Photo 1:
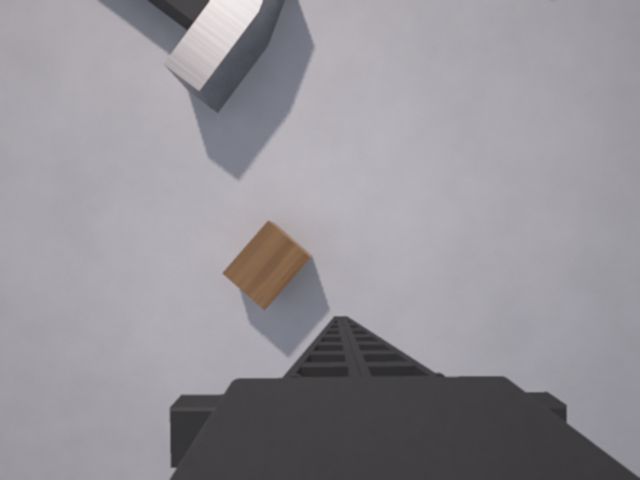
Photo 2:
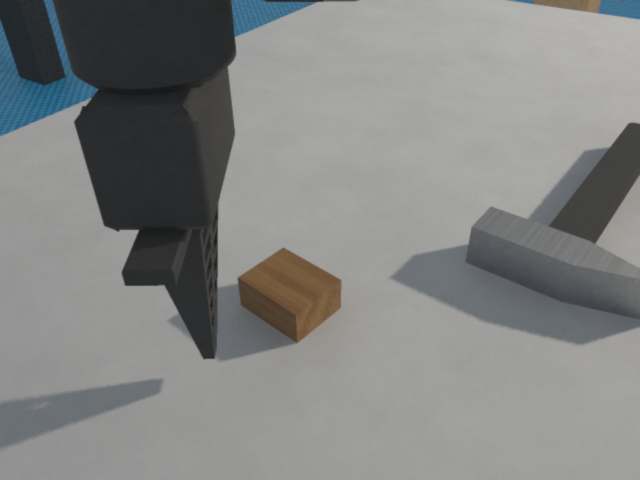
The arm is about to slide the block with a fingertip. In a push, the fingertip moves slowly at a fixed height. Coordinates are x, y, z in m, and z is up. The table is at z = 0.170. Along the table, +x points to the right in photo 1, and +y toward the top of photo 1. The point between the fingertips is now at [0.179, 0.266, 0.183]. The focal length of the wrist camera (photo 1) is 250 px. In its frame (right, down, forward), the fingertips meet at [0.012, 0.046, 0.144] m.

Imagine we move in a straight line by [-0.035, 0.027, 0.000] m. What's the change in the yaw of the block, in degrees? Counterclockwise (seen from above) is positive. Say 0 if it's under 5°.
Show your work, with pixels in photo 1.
The push goes from [340, 320] to [279, 273].
In photo 1, it goes mostly left.
The center of mass is at [269, 263].
The push's line passes through the center of mass.
Pushing left, through the center of mass, slides it with almost no turn.
Answer: 0
